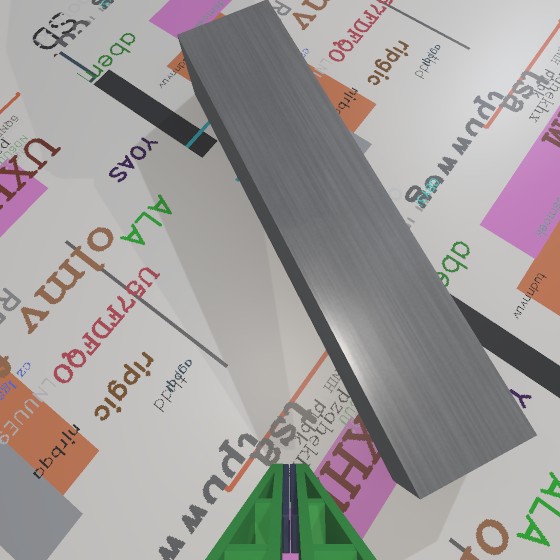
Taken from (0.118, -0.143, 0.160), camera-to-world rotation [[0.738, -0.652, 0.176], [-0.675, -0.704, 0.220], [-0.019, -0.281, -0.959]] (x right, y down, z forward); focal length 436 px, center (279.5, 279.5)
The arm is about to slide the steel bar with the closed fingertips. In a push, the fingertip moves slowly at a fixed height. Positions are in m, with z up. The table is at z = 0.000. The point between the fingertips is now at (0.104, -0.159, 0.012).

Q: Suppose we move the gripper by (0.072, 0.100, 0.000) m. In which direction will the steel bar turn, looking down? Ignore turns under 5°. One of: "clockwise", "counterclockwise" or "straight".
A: clockwise

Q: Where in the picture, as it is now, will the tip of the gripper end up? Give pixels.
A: (250, 136)

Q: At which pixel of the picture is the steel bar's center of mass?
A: (326, 225)
